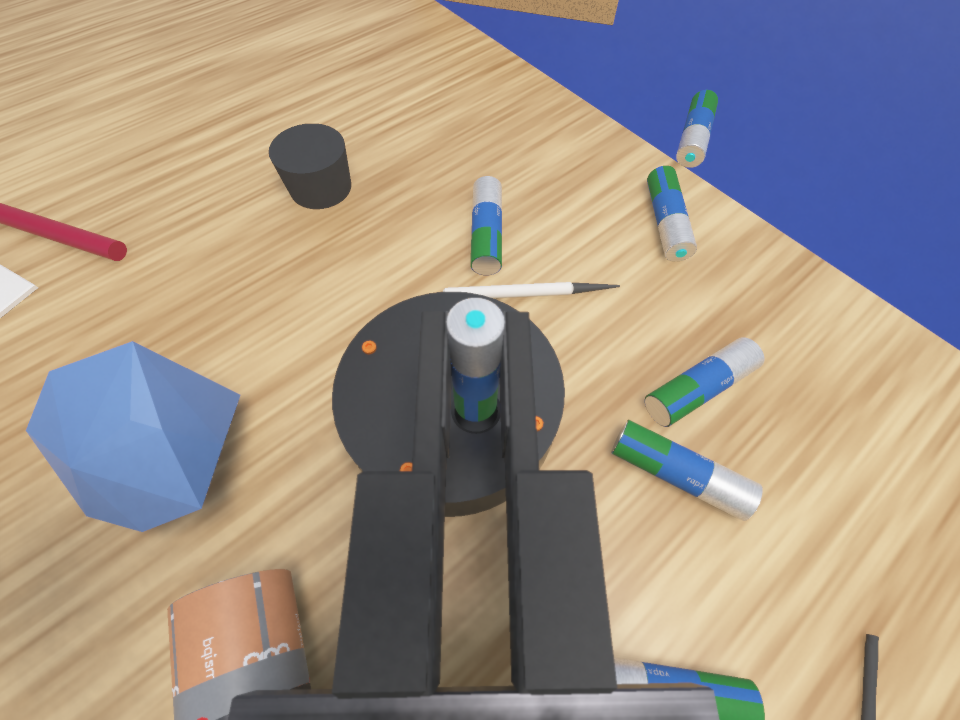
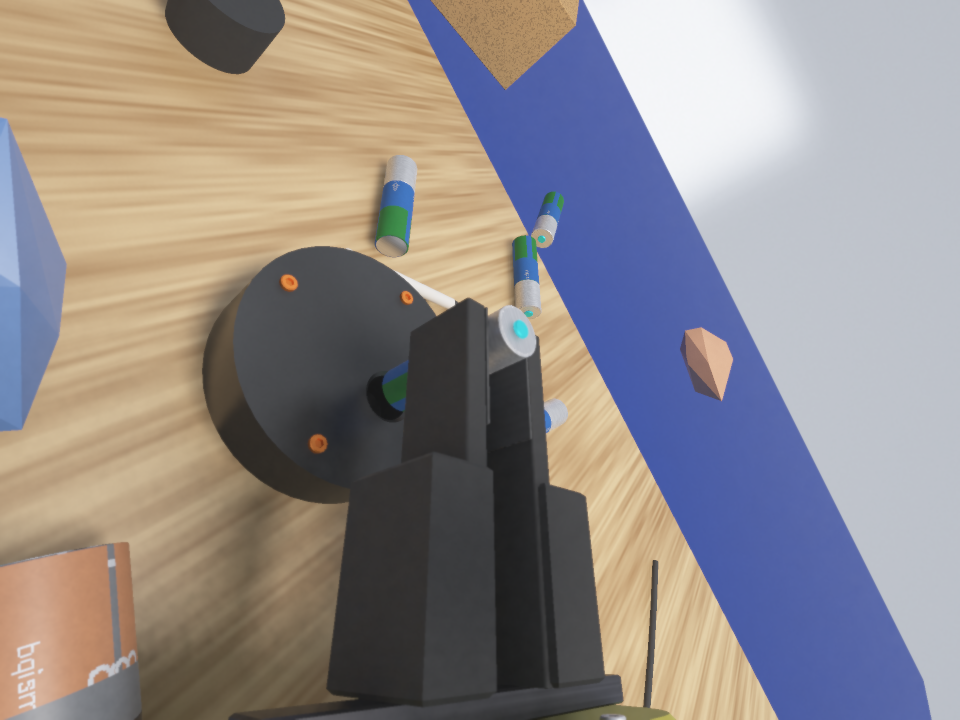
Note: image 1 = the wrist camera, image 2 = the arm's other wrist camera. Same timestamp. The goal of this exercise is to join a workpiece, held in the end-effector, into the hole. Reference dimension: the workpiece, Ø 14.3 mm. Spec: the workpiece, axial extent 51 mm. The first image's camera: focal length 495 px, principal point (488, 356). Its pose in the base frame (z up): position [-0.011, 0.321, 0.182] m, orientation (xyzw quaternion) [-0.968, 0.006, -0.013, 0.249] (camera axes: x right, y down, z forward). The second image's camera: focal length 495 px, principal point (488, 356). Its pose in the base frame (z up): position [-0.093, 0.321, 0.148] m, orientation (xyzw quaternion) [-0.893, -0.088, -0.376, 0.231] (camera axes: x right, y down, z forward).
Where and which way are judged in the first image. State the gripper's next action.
It's lined up and straight, so slide it straight in.
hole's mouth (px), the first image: (476, 409)
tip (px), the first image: (475, 402)
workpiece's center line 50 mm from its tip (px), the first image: (475, 320)
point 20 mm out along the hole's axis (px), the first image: (476, 384)
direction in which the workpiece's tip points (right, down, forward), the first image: [-0.02, 0.48, 0.88]
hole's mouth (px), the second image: (389, 396)
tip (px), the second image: (400, 390)
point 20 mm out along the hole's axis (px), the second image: (428, 376)
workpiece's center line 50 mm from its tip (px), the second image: (518, 330)
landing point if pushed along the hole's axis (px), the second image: (388, 396)
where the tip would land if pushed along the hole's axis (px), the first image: (475, 409)
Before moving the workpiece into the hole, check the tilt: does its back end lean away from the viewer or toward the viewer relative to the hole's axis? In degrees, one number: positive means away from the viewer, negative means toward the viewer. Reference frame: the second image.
0
